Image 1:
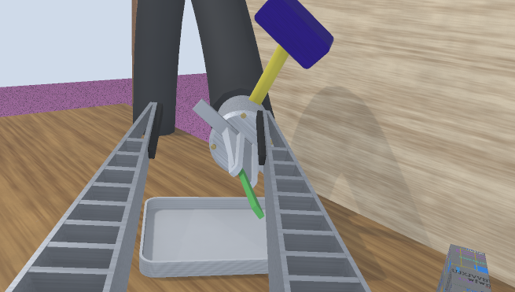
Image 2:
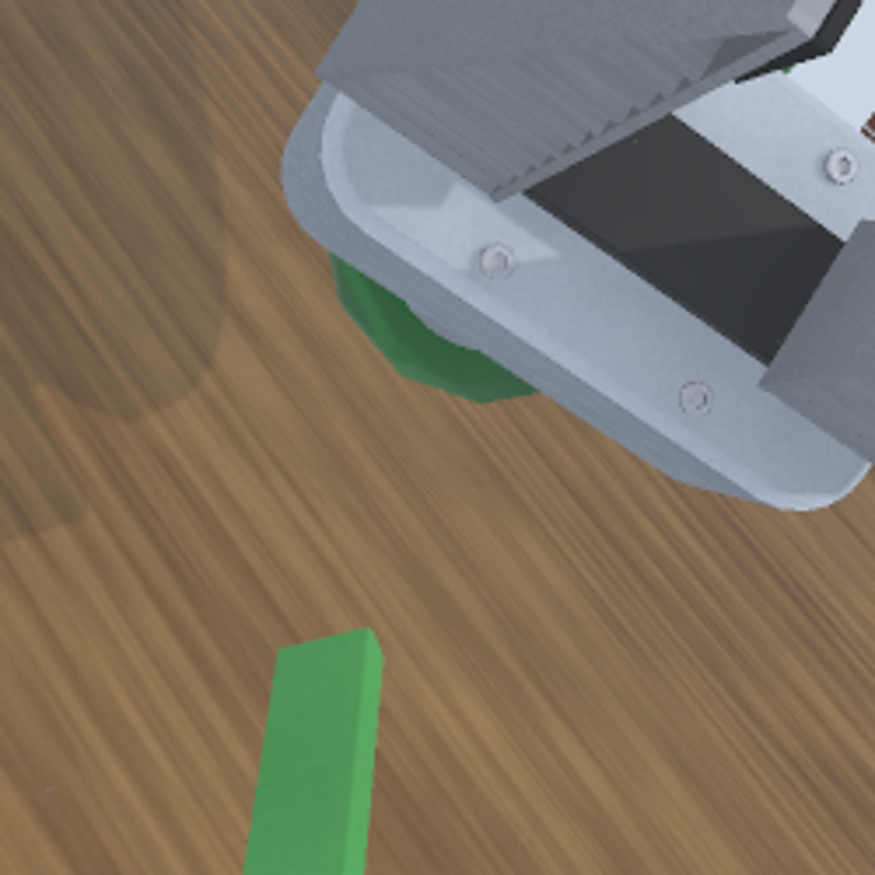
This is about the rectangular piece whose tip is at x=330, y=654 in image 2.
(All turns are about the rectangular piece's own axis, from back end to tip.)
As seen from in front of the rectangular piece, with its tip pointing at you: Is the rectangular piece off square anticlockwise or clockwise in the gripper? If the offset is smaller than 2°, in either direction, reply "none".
clockwise

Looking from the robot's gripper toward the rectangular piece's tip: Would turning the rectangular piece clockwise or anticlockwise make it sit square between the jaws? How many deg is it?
clockwise, 12°

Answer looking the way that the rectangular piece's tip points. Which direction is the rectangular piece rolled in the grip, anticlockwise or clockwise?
anticlockwise

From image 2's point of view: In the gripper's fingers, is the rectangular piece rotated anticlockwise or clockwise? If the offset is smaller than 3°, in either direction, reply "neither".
anticlockwise
